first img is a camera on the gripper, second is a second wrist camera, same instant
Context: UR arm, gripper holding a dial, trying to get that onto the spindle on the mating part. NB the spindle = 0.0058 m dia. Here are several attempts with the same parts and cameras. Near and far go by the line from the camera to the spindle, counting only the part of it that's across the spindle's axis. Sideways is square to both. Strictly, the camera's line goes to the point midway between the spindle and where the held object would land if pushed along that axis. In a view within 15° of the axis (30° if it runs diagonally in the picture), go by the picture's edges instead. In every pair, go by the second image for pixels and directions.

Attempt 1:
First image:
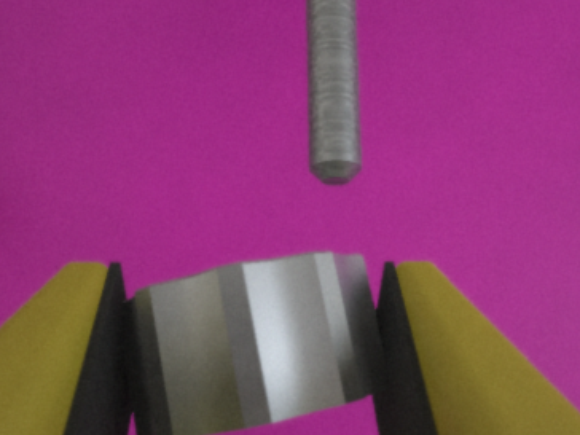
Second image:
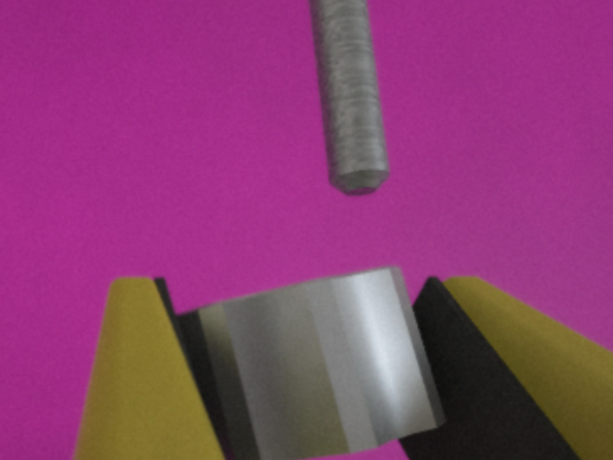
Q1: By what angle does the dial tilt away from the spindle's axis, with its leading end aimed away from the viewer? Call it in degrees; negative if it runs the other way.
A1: -6
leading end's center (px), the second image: [265, 297]
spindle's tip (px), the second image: [360, 191]

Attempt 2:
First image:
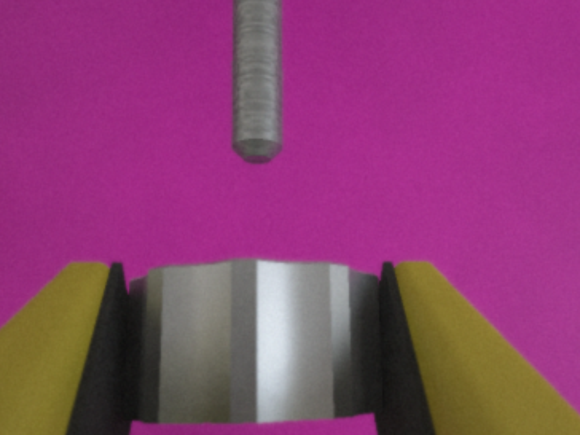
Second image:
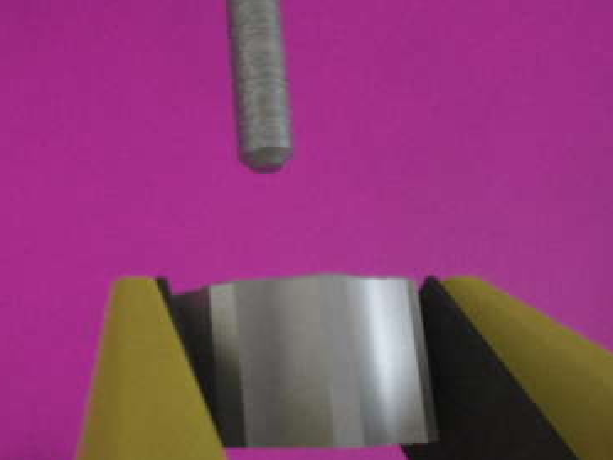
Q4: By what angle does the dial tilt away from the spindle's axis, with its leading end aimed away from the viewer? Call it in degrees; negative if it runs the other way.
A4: 0
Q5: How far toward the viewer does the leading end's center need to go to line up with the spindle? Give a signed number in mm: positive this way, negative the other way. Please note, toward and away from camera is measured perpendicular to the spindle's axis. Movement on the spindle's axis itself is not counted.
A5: 0.1
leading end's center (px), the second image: [278, 296]
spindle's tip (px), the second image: [266, 169]
